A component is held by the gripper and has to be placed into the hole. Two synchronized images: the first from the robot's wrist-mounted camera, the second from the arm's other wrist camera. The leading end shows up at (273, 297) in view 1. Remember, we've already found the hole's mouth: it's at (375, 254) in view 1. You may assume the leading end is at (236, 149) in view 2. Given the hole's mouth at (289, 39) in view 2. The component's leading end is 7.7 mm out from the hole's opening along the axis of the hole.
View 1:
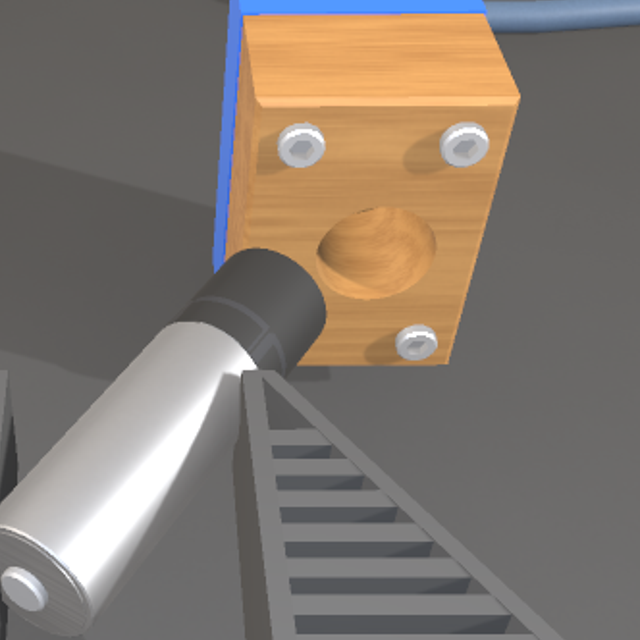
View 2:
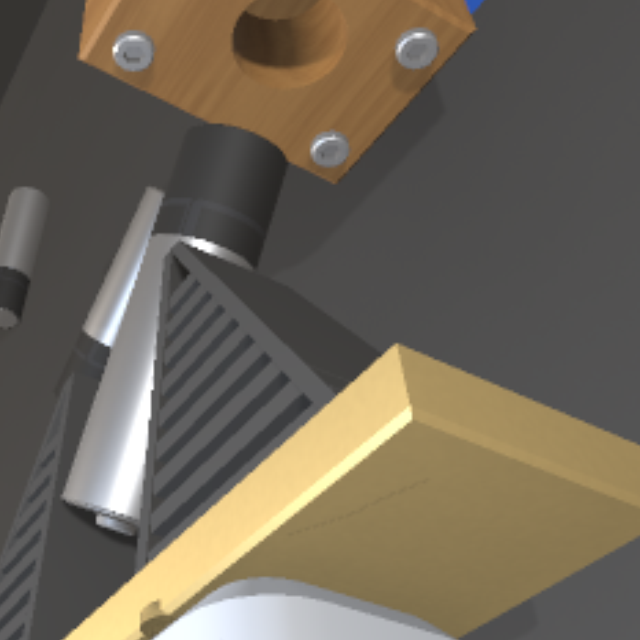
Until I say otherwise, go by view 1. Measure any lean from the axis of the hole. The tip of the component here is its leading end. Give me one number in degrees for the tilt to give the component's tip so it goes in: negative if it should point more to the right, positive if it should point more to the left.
+31°
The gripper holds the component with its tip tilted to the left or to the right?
The tip is tilted to the right.
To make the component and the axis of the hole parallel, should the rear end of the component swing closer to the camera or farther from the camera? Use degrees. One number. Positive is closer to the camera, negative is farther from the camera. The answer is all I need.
-11
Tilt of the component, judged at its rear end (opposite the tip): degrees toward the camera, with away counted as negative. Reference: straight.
11°
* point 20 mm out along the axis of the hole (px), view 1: (403, 368)
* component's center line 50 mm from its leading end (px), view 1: (28, 584)
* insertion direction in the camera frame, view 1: [0.01, -0.71, 0.71]
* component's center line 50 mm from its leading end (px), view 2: (117, 519)
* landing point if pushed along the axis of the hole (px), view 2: (234, 115)
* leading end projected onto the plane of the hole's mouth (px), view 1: (267, 256)
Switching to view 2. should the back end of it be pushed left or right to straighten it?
right
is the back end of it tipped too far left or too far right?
left
